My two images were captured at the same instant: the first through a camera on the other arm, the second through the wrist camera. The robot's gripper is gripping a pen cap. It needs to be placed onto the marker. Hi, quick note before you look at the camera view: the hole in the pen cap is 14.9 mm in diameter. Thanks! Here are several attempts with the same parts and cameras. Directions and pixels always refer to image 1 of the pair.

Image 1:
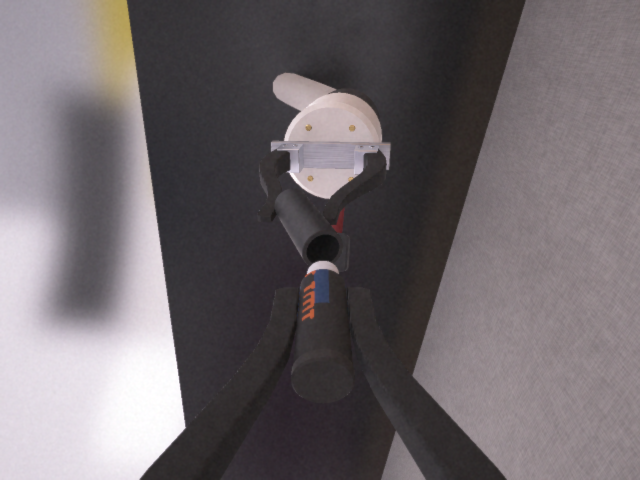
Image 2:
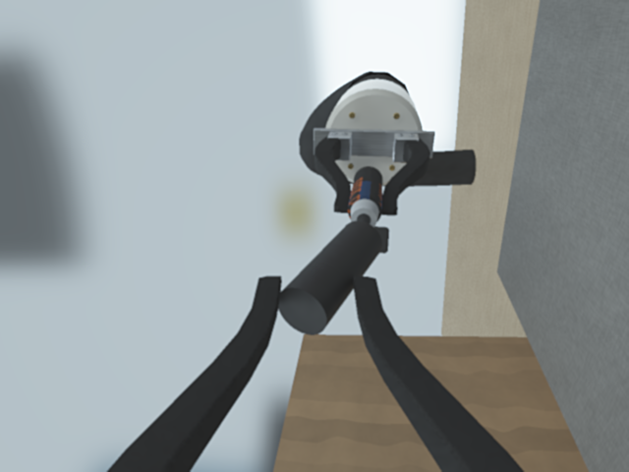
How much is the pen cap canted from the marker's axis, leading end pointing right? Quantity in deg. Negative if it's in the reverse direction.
+19.3
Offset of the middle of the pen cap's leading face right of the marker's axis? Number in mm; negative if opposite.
+0.1
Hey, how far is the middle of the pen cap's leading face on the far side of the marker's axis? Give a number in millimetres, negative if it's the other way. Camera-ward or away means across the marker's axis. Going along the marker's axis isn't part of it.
-0.6

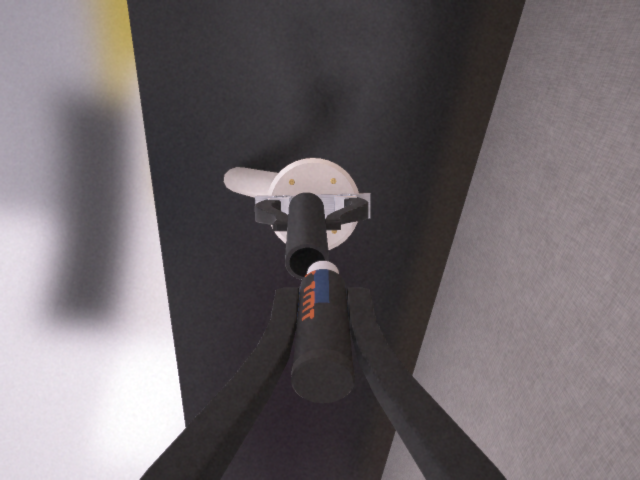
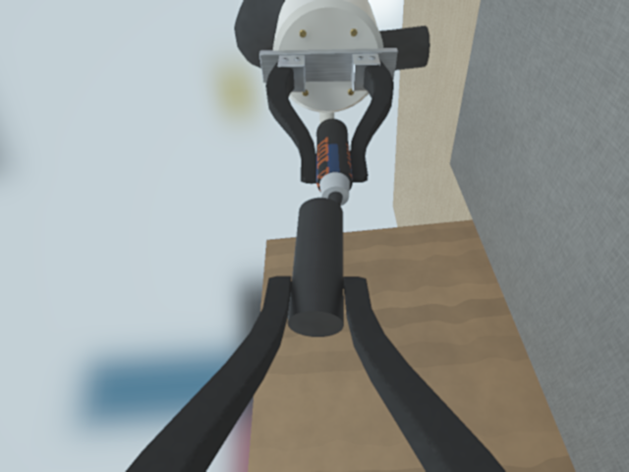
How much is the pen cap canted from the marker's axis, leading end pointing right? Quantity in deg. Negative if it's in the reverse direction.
+2.6
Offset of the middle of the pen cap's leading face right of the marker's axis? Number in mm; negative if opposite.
-6.4
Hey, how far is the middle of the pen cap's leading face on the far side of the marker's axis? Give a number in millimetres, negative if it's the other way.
+2.4

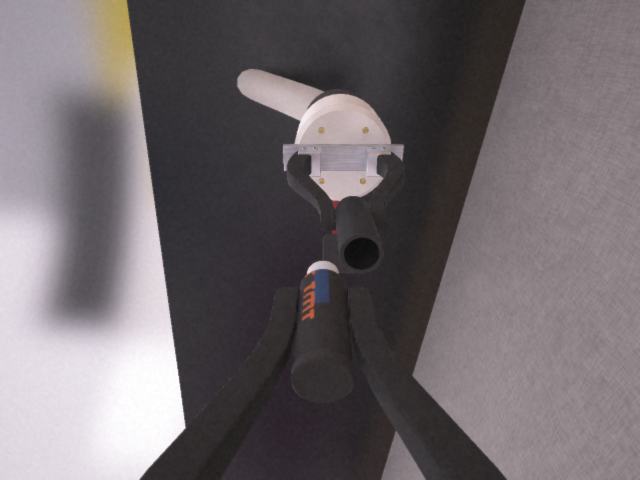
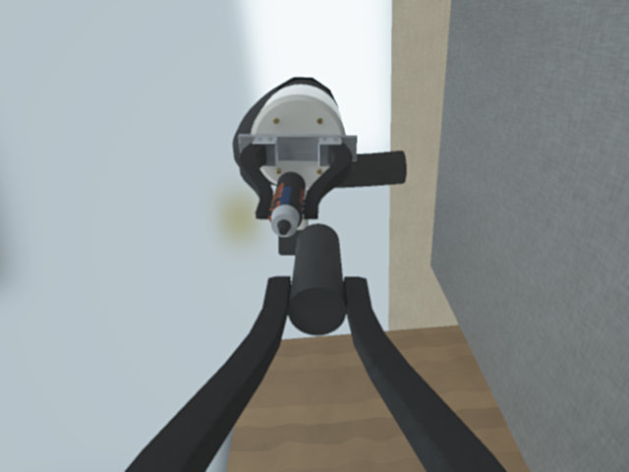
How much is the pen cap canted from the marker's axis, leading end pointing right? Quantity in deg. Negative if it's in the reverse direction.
+0.8
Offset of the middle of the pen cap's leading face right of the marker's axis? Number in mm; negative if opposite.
+16.1

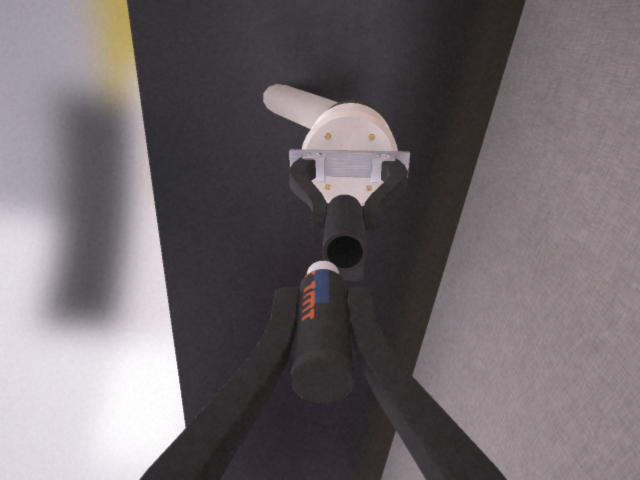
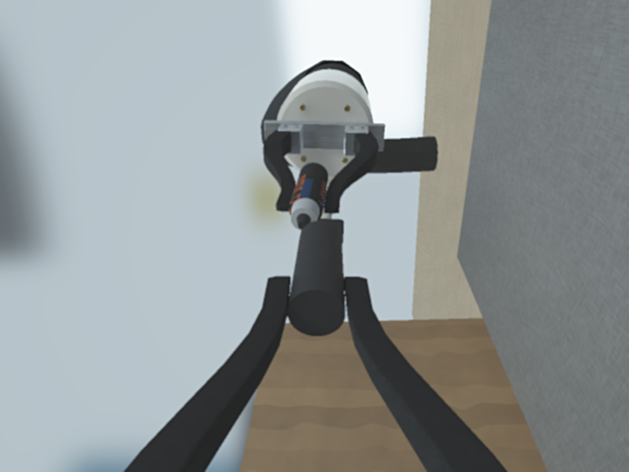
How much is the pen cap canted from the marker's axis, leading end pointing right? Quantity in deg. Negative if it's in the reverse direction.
-2.5
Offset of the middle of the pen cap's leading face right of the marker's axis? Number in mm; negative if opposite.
+9.1
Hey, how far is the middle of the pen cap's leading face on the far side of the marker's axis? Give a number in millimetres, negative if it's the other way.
-2.0
